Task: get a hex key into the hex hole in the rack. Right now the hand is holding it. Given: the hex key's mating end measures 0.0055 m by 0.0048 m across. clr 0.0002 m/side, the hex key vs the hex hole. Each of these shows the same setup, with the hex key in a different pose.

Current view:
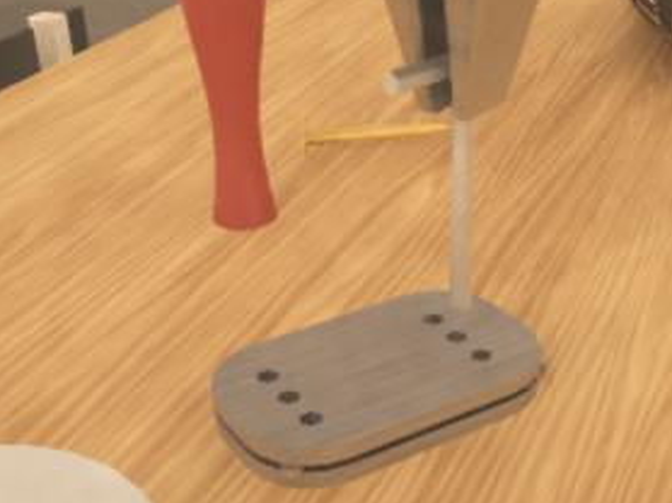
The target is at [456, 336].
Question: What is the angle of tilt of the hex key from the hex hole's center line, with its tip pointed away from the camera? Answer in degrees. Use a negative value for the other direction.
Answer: 0
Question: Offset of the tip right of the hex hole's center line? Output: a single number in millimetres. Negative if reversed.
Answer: 0.9
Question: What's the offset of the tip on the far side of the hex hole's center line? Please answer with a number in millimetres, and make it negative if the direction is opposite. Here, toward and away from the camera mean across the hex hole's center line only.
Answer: -3.7
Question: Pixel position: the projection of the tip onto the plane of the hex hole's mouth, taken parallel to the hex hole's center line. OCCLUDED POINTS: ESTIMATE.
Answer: [460, 344]
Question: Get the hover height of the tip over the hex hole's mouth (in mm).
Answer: 11.3 mm

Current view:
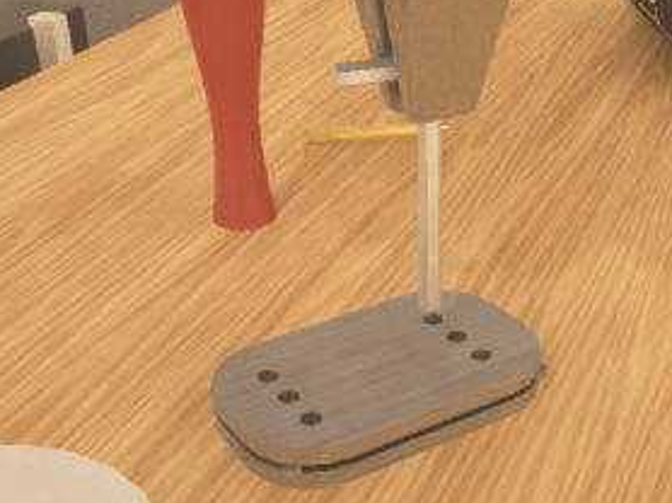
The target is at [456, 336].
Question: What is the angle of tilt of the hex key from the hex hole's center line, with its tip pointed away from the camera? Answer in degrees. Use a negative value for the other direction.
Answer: 0
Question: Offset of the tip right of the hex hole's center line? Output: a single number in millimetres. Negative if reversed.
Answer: -6.6
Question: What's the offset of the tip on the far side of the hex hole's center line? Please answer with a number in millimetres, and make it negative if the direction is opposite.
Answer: -4.0
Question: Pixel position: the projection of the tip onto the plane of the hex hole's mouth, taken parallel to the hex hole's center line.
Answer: [430, 345]
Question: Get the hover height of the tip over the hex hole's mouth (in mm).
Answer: 10.7 mm

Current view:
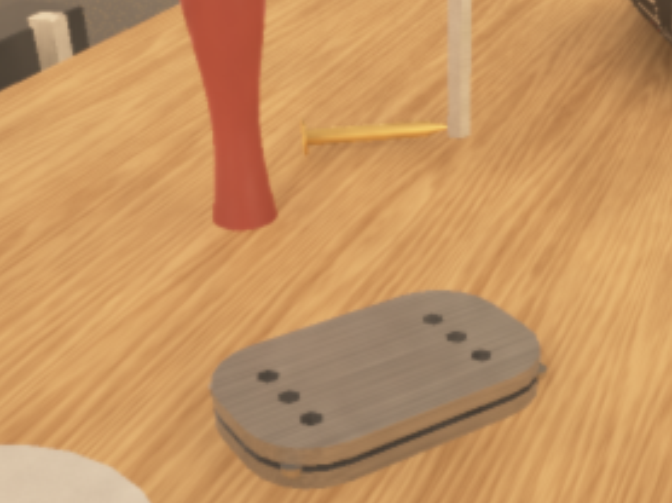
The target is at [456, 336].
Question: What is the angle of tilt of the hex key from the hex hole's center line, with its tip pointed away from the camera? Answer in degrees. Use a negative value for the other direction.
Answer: 0
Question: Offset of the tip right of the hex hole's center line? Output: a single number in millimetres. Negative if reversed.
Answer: 0.0
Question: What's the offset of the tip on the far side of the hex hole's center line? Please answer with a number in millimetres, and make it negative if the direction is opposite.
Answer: 0.0
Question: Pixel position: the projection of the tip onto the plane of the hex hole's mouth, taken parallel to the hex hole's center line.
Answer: [456, 336]
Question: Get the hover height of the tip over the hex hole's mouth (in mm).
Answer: 53.3 mm

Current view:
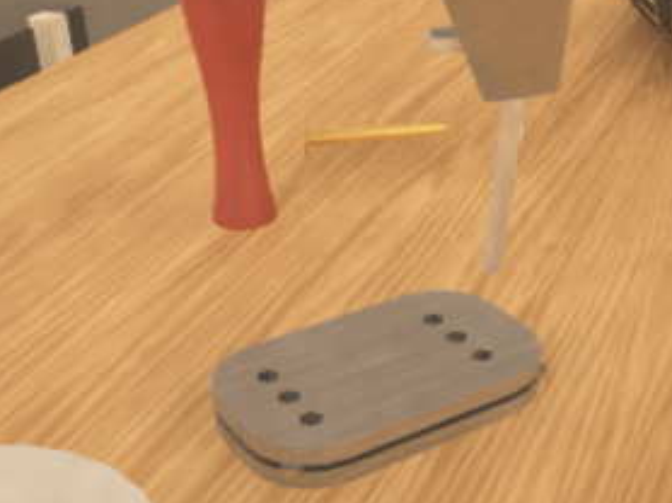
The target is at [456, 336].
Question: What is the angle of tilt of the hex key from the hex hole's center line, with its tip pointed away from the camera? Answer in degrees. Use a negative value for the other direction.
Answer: 6
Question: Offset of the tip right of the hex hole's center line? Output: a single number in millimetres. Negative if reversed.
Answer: 8.6
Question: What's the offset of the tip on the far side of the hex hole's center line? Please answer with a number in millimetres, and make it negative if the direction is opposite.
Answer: 7.4
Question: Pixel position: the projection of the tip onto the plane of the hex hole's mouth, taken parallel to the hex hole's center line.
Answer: [490, 322]
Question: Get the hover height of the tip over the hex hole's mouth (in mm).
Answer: 15.6 mm

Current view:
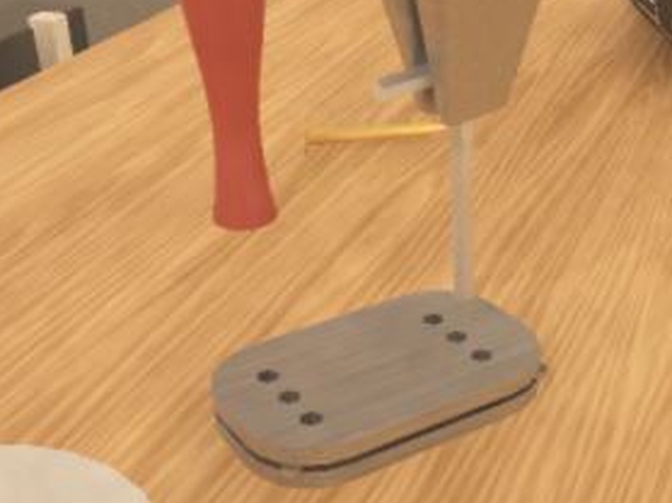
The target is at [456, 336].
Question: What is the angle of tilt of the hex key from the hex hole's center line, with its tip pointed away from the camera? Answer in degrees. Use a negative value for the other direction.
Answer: 6
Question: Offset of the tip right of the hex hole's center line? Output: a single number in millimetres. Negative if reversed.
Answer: 1.7
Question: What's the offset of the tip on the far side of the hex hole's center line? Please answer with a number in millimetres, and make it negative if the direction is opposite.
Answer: 1.2
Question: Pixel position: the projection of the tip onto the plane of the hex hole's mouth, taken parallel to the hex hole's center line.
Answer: [463, 334]
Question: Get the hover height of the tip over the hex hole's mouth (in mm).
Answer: 11.1 mm
